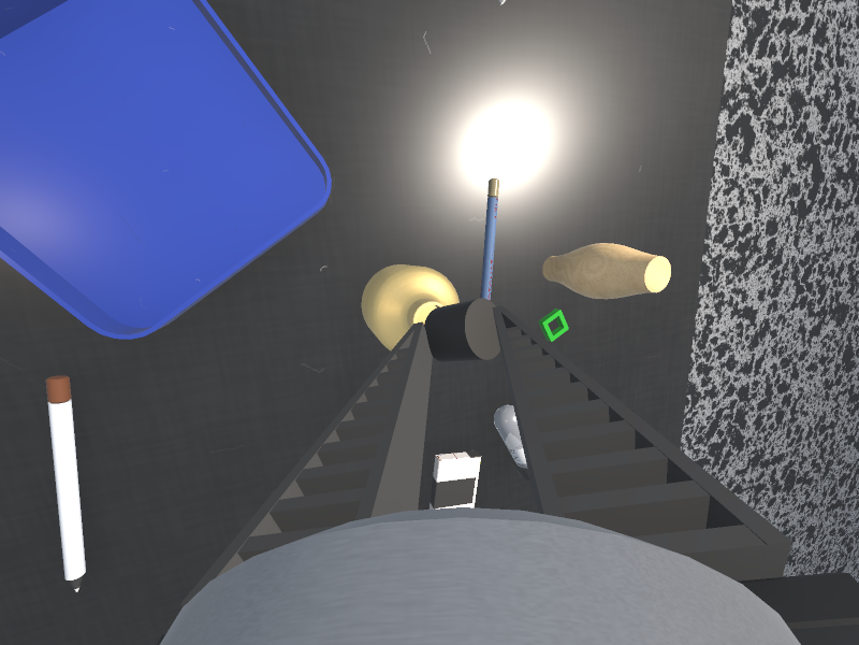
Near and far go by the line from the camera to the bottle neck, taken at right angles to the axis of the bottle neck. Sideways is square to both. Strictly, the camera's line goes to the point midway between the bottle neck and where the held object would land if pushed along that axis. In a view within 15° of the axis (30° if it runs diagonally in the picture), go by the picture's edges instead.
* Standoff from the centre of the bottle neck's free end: 2.60 cm

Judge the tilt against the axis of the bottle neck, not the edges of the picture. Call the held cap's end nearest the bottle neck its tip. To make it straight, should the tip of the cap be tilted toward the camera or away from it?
The tip should be tilted 14° away from the camera.

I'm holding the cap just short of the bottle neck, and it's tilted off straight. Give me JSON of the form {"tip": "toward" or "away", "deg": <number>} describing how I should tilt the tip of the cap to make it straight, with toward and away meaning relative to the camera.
{"tip": "away", "deg": 14}
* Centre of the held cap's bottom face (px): (444, 334)
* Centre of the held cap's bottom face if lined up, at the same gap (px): (449, 330)
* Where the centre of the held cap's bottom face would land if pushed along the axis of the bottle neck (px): (427, 324)
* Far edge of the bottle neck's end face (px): (446, 329)

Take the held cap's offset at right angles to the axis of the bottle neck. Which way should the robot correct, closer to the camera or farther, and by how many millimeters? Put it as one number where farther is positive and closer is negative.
+1.2 mm

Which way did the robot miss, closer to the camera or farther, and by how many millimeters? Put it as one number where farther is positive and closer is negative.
-1.2 mm
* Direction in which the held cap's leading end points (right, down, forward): [-0.69, 0.09, 0.72]
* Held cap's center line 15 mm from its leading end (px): (466, 331)
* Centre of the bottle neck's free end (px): (431, 320)
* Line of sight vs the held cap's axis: 45°
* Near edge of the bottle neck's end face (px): (416, 312)

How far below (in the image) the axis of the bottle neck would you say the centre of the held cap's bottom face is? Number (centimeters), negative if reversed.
0.31

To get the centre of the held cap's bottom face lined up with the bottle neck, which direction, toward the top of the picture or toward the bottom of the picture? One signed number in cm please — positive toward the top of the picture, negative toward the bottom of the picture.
0.31
